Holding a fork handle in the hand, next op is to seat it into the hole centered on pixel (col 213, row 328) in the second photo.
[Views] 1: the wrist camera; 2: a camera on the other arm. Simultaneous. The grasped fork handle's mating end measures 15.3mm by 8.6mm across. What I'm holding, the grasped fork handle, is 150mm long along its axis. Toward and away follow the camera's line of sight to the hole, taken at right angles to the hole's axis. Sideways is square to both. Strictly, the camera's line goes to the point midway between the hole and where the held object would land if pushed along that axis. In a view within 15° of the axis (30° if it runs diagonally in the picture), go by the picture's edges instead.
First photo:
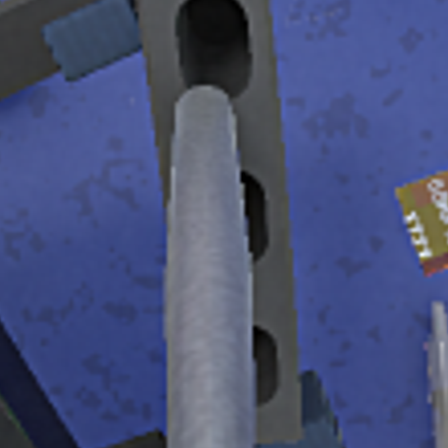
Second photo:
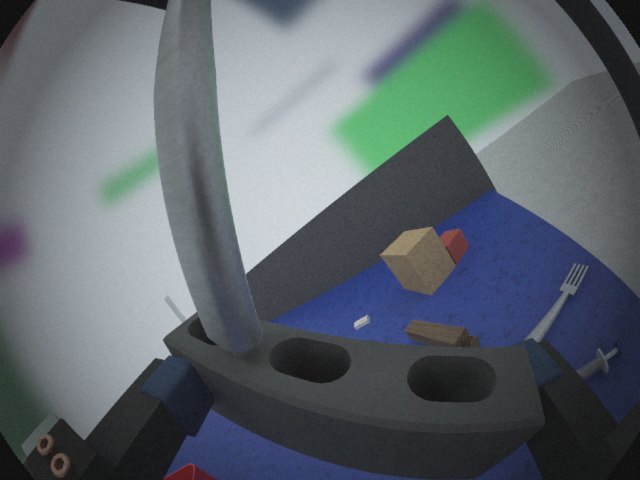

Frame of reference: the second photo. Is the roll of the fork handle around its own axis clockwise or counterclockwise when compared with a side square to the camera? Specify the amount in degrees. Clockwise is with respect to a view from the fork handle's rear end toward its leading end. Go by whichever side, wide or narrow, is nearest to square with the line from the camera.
31.6° counterclockwise

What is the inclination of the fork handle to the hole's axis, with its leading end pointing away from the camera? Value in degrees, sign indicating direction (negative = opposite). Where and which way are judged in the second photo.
-0.9

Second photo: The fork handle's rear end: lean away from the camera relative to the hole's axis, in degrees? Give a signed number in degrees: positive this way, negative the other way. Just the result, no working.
0.9

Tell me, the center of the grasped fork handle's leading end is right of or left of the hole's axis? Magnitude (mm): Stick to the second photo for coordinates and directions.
4 mm right

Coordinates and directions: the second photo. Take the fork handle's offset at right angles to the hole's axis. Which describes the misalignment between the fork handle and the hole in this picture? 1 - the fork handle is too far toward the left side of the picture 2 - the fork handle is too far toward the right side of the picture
2

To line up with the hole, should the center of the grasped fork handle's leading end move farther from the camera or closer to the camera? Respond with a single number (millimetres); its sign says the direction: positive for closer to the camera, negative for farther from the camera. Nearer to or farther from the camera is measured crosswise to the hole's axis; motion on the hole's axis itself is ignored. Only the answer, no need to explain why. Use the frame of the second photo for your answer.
-12

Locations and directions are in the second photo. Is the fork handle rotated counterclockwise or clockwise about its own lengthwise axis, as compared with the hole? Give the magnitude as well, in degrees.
4.4° clockwise

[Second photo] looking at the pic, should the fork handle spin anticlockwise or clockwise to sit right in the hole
anticlockwise

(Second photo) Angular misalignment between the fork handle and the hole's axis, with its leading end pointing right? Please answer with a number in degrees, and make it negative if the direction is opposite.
-1.4
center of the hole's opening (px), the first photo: (214, 47)
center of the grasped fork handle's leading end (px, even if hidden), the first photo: (204, 125)
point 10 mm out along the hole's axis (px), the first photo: (213, 65)
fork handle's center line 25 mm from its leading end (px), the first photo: (206, 189)
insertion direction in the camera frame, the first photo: [0.14, -0.29, 0.95]
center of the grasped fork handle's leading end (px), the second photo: (238, 346)
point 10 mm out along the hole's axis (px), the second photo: (200, 297)
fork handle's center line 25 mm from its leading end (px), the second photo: (204, 244)
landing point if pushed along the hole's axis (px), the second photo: (238, 347)
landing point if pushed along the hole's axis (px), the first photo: (204, 124)

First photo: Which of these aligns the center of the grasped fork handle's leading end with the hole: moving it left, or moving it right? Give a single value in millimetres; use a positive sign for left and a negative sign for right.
-1

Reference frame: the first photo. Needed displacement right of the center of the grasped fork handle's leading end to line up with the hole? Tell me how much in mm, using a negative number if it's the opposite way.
1
